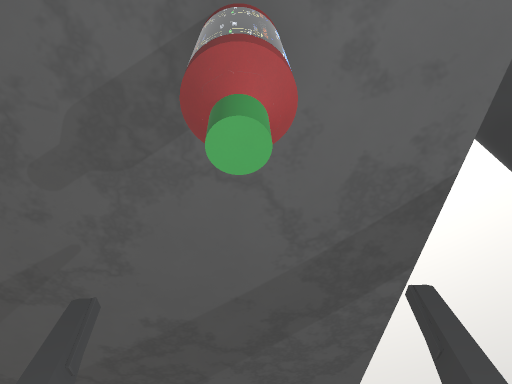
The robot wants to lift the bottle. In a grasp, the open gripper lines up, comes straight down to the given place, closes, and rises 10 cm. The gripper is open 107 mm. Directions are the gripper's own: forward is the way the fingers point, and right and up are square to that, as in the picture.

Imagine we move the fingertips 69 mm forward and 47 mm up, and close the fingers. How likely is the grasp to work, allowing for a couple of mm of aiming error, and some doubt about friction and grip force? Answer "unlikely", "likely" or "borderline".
unlikely

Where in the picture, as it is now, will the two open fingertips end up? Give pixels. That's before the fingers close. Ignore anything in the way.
[121, 95] and [372, 88]

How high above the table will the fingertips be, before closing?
134 mm
